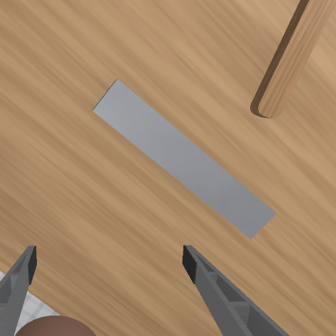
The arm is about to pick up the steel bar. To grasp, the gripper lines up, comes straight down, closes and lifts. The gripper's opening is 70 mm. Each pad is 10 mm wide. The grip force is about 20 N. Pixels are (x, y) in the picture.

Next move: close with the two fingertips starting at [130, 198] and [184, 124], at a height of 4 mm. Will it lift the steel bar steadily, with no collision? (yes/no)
yes
